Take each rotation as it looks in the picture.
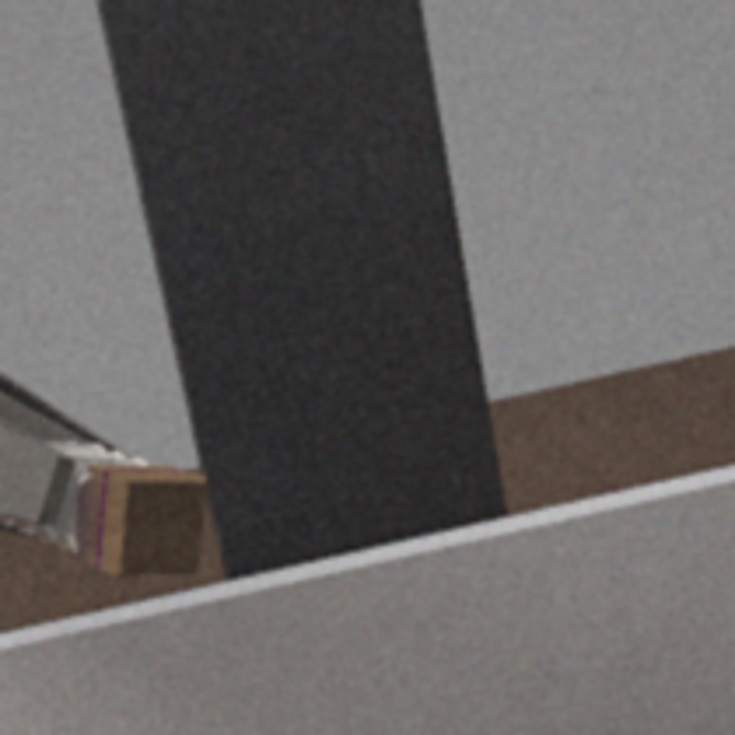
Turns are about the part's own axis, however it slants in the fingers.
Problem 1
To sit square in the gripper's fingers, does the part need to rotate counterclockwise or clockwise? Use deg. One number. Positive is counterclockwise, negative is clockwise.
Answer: -16
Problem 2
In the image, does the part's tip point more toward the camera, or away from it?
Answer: toward
